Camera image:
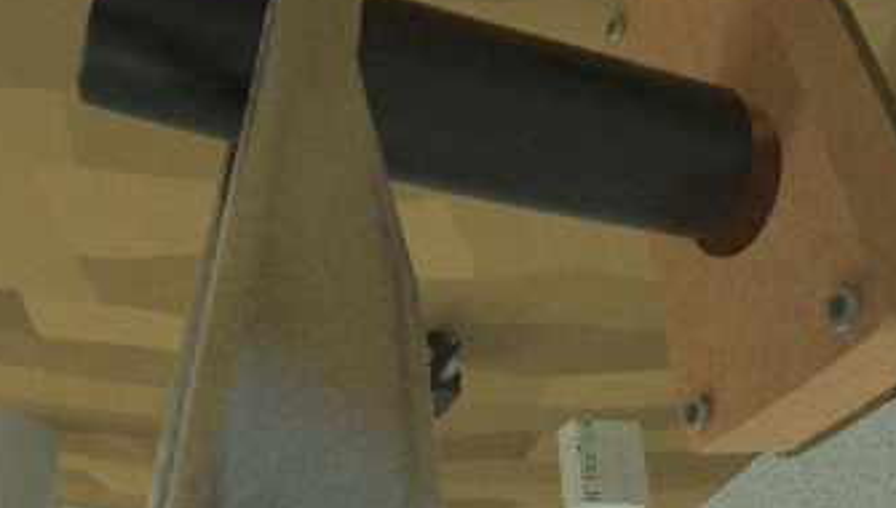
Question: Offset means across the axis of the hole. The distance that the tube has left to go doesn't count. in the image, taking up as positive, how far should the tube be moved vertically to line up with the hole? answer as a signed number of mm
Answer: -1.9 mm
